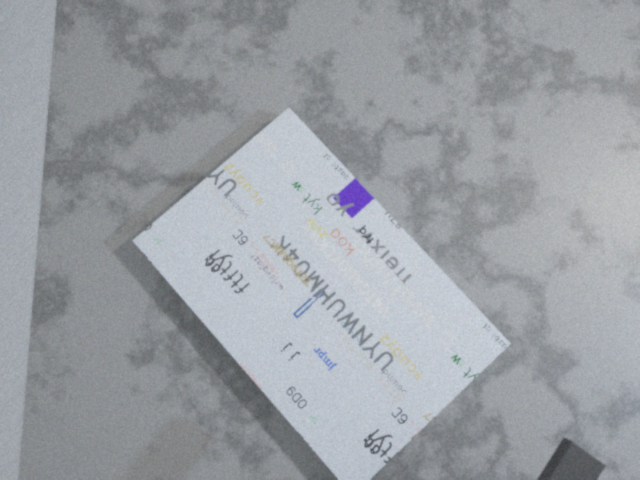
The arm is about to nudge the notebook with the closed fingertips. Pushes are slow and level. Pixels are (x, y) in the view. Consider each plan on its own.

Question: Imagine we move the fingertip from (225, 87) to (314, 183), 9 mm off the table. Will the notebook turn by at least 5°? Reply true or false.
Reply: true

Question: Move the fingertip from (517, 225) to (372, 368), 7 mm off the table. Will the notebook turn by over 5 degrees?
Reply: Yes

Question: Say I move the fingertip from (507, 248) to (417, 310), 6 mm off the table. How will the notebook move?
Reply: It slides, and turns clockwise by about 15° (seen from above).

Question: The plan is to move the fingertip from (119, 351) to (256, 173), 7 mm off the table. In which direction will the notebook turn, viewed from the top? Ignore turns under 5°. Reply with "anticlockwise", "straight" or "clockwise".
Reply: clockwise

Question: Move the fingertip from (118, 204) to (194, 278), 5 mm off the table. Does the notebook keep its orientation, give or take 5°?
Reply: No.

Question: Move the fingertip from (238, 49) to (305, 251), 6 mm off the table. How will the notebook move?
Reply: It slides along with almost no turn.
